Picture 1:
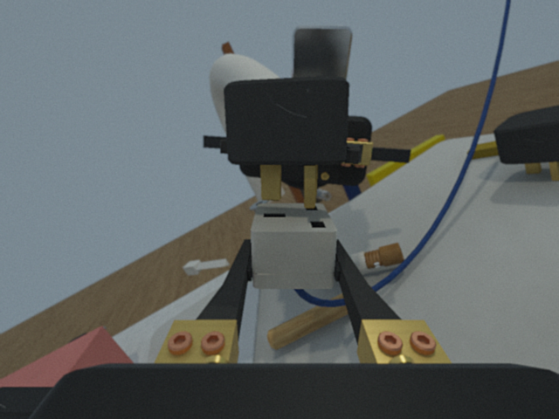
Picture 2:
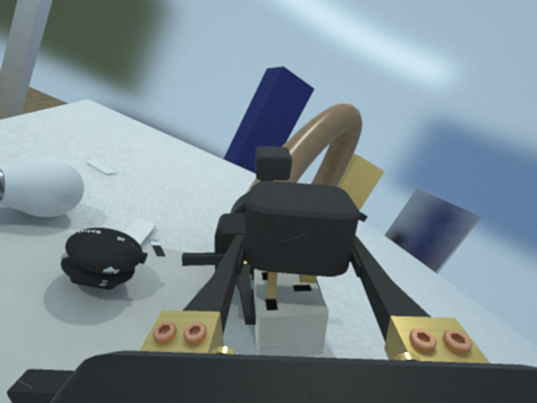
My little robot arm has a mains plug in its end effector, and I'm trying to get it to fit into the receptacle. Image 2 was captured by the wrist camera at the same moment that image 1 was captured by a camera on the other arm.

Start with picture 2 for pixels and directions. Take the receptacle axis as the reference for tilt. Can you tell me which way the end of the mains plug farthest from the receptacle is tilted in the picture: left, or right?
Right
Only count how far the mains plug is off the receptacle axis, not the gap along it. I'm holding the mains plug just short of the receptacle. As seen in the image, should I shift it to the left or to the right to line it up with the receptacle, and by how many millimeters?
To the left, 1.7 mm
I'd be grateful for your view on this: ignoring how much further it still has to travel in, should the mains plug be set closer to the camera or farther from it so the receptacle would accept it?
farther
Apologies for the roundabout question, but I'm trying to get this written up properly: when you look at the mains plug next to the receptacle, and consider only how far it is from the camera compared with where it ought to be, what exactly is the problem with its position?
It's too close to the camera
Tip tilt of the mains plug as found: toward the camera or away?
As found, the tip is tilted 3.2° away from the camera.
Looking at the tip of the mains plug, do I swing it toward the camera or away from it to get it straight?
Toward
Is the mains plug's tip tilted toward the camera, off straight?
No.
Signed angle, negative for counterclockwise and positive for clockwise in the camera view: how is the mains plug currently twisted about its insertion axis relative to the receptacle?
9.2°
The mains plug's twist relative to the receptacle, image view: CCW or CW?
CW
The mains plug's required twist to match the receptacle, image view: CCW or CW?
CCW
